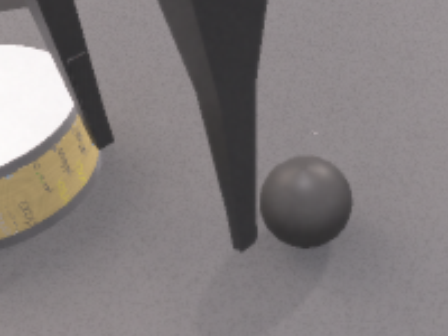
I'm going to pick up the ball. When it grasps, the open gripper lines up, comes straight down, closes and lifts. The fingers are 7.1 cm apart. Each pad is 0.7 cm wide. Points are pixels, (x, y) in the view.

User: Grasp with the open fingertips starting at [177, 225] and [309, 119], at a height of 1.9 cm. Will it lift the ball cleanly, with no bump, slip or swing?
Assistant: No.
